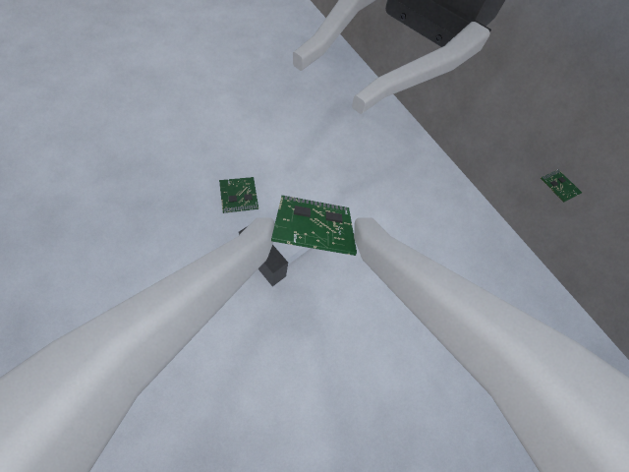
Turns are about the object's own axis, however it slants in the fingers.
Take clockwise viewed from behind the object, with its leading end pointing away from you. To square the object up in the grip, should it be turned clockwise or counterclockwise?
counterclockwise
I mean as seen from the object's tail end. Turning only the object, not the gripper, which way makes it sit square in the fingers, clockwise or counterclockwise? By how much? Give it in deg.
11° counterclockwise
